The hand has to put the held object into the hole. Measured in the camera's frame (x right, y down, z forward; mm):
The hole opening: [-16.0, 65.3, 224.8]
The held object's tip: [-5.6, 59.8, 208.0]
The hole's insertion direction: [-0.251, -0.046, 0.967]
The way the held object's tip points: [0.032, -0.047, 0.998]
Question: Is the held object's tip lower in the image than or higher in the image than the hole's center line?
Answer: higher
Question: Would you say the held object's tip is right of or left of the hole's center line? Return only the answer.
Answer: right
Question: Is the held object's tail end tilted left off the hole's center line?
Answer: yes
